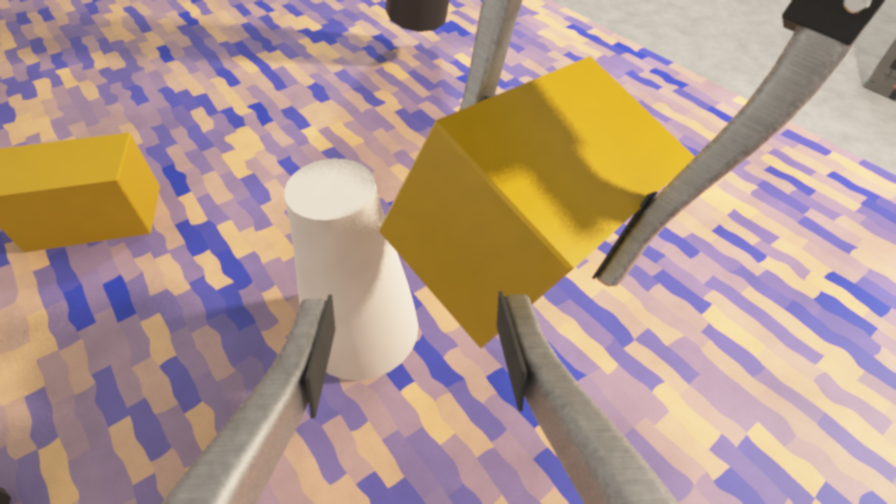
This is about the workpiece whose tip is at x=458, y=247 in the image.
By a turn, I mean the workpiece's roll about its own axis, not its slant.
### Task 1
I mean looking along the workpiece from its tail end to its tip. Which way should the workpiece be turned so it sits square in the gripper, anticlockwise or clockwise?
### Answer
Clockwise
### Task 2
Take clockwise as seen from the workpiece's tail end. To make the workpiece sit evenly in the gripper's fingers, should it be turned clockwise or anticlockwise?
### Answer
Clockwise
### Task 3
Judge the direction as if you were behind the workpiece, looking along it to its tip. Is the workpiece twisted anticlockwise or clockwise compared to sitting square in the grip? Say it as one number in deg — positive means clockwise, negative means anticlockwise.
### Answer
-16
